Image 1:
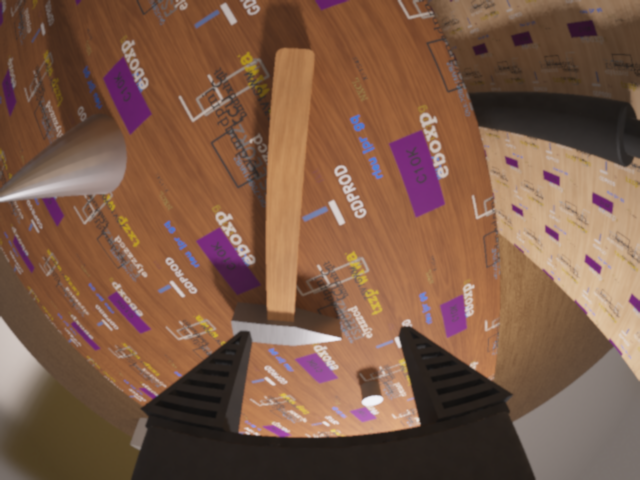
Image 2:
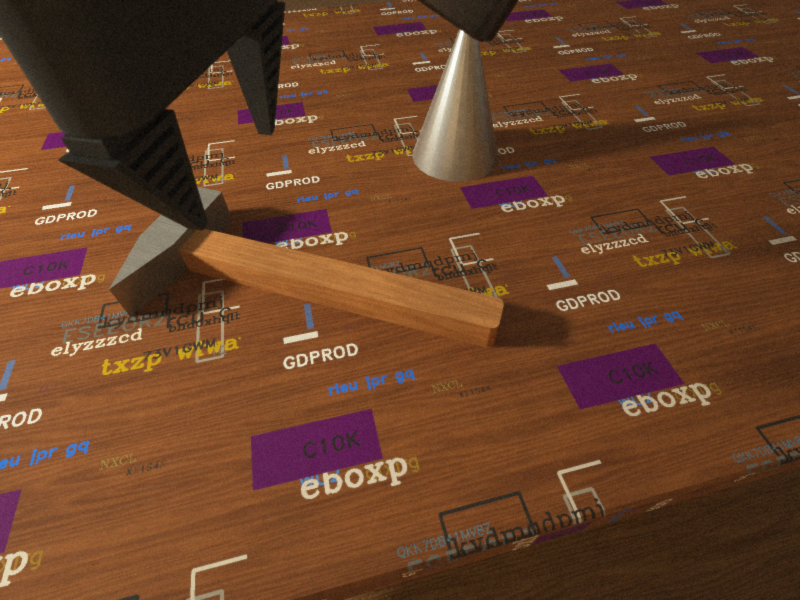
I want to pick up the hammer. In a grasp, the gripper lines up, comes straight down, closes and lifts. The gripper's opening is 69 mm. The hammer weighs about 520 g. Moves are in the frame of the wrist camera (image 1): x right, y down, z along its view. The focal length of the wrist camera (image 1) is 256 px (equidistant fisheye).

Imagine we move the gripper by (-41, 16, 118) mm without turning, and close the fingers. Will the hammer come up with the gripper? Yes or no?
Yes
